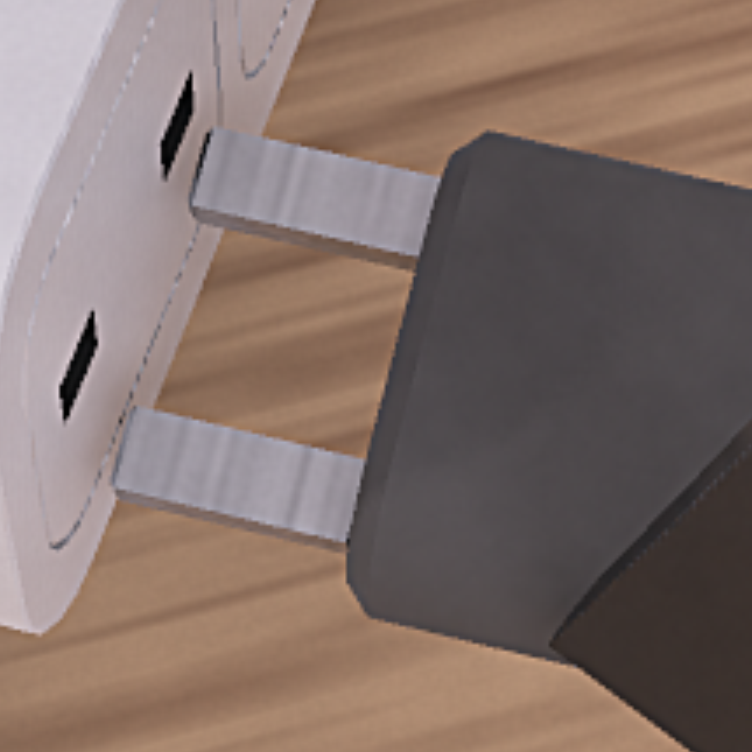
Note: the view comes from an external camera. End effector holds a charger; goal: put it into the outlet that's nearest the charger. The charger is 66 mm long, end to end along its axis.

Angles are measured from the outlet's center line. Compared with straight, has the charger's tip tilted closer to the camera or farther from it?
Closer to the camera.

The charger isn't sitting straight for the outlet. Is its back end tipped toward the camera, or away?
Away

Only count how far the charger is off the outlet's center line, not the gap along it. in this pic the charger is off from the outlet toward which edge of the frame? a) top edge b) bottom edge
b

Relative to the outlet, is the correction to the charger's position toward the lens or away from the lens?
Toward the lens
